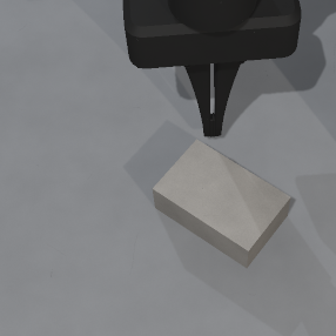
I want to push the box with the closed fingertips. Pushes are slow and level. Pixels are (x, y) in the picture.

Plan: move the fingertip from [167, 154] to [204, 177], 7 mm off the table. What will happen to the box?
It slides, and turns clockwise by about 10° (seen from above).

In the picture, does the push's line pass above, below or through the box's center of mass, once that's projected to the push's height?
Above it

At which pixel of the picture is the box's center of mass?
[221, 202]

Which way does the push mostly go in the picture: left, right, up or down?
right
